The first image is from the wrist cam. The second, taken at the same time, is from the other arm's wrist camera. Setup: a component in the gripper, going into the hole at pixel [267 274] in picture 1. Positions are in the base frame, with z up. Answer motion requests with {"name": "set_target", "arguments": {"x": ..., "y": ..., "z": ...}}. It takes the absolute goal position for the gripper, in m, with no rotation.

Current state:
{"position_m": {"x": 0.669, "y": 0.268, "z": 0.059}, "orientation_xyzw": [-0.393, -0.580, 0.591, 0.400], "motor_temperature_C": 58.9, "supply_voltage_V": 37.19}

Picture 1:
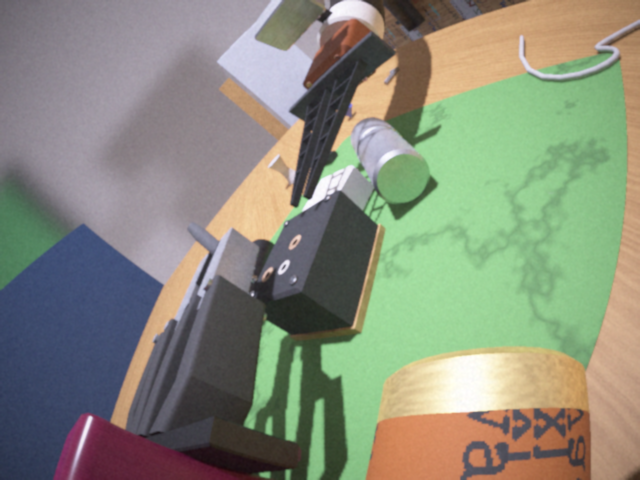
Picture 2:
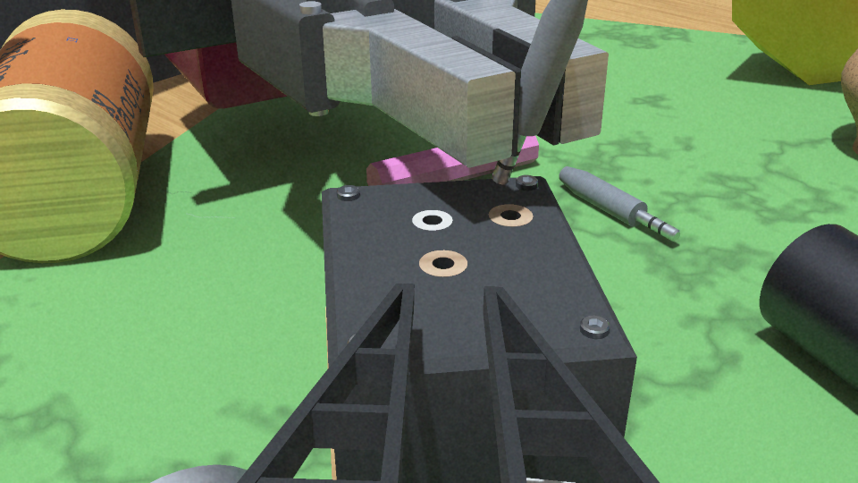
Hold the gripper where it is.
{"name": "set_target", "arguments": {"x": 0.669, "y": 0.268, "z": 0.059}}
